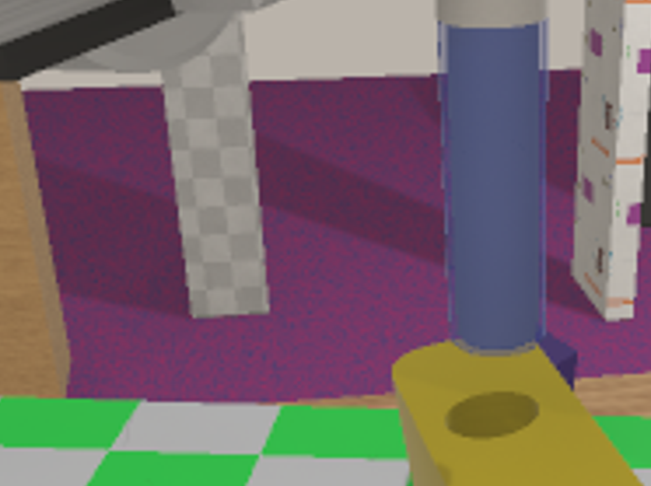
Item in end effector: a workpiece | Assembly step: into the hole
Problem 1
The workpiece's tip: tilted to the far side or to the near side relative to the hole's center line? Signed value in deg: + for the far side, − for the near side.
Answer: 0

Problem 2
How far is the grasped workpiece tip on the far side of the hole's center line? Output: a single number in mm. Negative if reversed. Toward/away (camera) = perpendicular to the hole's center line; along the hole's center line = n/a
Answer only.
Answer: 1
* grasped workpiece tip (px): [497, 338]
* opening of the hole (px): [491, 414]
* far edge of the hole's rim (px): [488, 392]
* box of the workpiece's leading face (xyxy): [454, 321, 540, 357]
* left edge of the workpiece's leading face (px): [454, 340]
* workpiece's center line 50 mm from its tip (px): [492, 66]
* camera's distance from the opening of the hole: 26.0 cm
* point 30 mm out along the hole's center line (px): [470, 272]
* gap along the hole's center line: 15 mm
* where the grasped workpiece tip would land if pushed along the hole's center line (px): [507, 408]
